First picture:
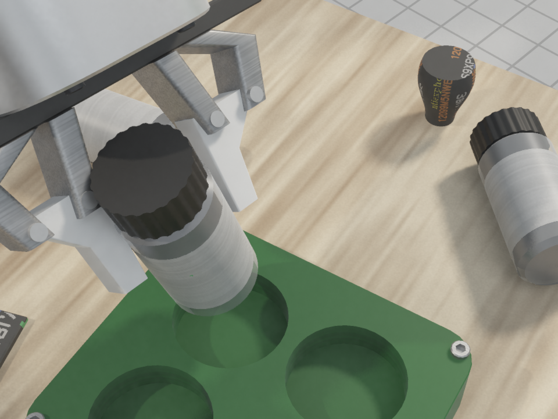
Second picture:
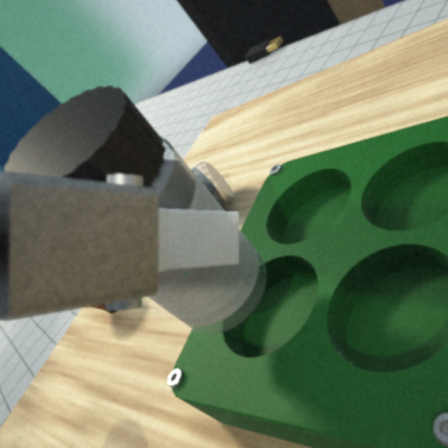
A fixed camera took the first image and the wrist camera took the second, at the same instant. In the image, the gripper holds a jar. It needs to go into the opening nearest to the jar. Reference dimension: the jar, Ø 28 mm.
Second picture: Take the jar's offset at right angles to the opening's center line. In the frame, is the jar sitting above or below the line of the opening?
Below
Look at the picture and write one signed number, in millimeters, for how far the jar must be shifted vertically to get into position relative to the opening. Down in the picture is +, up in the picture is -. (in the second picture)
-6 mm
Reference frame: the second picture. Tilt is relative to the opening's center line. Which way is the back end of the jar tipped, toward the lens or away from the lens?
Toward the lens
